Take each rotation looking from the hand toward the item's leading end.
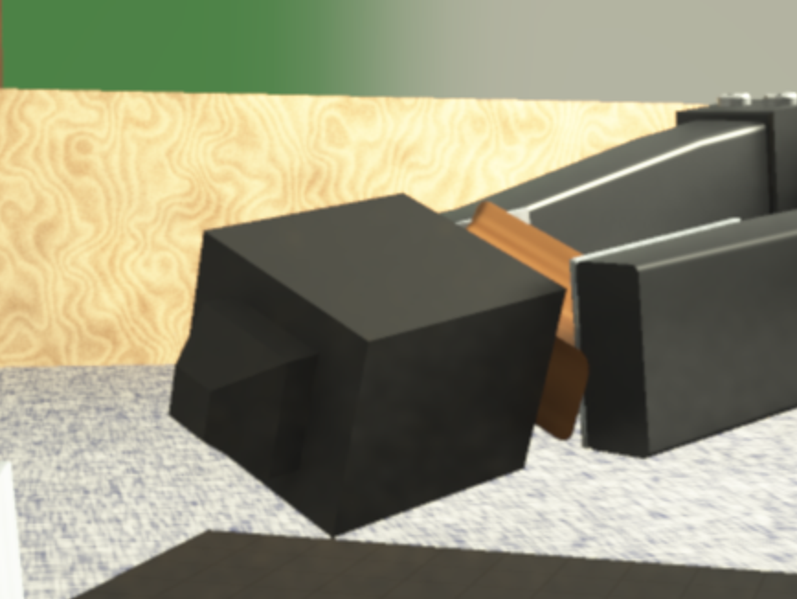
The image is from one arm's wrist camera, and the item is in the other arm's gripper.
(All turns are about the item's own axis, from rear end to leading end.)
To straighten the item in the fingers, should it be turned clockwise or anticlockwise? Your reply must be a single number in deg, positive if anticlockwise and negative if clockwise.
-22

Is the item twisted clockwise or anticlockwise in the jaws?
anticlockwise
